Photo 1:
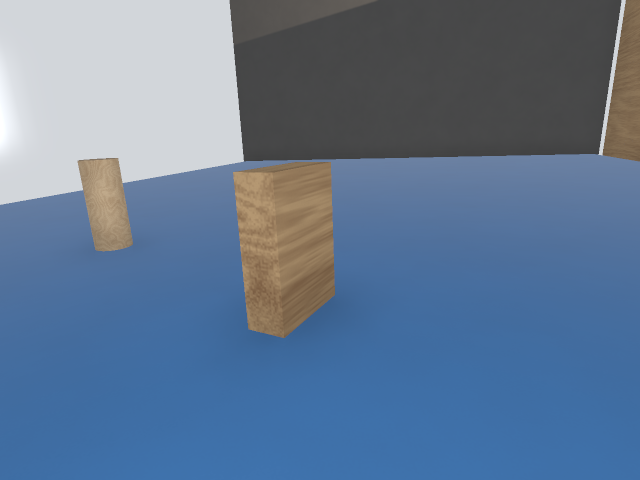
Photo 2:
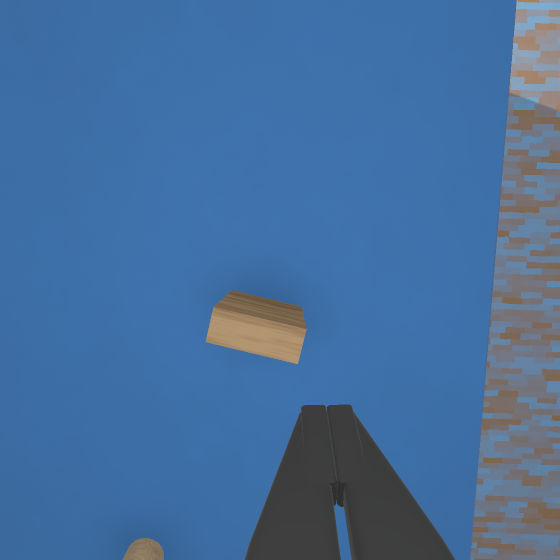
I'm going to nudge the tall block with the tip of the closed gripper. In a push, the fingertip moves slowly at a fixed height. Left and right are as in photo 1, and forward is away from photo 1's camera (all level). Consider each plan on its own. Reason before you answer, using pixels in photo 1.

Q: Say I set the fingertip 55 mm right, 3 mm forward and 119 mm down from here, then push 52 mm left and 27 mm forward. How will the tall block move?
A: Center of mass: (291, 242)
Path: (407, 215) to (286, 207)
The push is 52 mm up, and the edge of the base is 10 mm past the center of mass.
Tipping takes table friction over about 0.2, and most tables have more.
Answer: It starts to tip over.

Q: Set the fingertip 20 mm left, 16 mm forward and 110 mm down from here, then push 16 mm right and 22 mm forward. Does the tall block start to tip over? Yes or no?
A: Center of mass: (291, 242)
Path: (228, 195) to (271, 187)
The push is 61 mm up, and the edge of the base is 11 mm past the center of mass.
Tipping takes table friction over about 0.2, and most tables have more.
Answer: Yes
